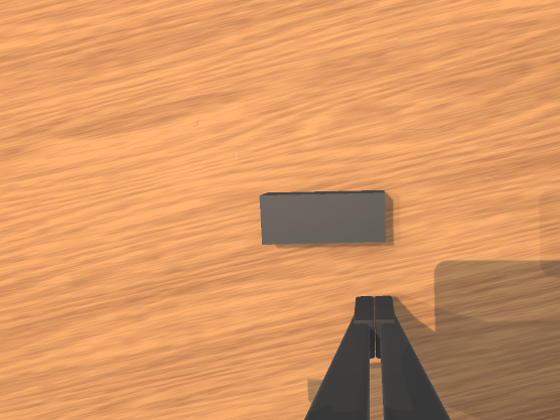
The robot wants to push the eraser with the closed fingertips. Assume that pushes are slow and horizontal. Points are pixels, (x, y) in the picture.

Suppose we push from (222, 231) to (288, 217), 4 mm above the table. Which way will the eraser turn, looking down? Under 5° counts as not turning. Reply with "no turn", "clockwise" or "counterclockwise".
no turn
